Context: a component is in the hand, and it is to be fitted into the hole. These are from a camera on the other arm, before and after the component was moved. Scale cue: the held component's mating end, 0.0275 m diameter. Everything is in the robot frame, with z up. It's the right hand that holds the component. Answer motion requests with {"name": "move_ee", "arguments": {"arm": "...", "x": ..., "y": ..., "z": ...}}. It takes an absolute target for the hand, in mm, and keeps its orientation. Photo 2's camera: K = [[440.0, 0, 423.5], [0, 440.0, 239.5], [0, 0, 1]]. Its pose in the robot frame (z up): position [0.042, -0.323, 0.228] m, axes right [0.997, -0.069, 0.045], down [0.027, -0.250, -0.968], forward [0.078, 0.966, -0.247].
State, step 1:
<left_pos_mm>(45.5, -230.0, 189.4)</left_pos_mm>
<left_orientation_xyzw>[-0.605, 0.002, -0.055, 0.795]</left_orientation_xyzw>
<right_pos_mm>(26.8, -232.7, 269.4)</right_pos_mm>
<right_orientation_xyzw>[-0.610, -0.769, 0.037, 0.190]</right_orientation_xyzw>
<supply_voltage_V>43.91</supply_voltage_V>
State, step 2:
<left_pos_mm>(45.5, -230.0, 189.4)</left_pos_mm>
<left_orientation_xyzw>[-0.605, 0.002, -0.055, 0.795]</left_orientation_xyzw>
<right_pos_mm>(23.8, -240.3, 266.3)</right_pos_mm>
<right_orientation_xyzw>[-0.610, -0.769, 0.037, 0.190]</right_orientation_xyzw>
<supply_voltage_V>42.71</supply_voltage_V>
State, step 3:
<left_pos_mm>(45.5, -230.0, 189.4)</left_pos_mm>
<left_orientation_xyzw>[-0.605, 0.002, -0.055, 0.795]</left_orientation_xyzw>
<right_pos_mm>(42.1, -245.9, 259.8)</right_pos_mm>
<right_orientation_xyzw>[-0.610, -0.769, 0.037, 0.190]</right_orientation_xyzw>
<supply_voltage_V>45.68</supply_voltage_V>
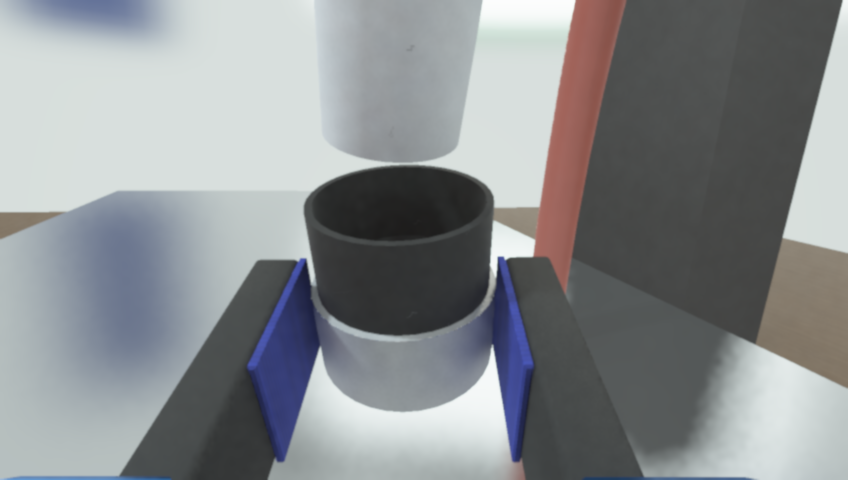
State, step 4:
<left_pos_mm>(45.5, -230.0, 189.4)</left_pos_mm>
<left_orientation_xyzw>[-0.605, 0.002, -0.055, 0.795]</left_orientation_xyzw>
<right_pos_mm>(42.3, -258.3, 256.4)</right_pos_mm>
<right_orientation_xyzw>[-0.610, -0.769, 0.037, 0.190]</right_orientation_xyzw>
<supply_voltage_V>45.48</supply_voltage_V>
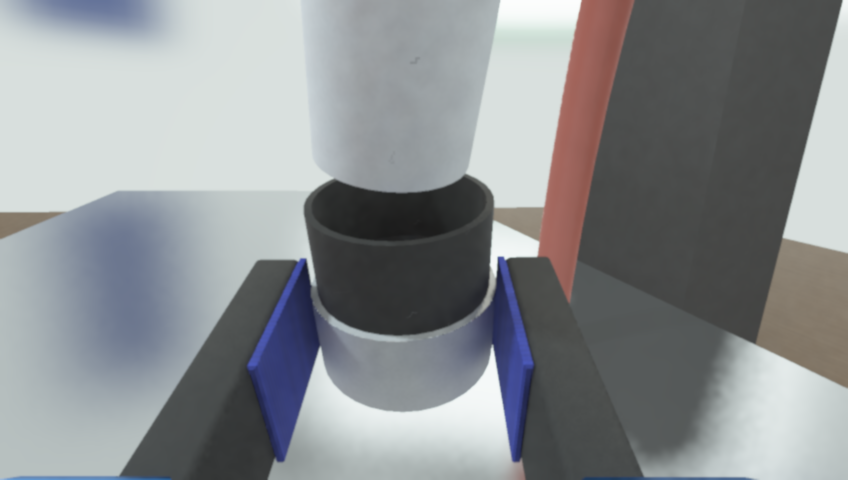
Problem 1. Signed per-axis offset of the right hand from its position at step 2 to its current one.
(18.5, -18.0, -9.9)
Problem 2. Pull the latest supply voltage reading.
45.48 V
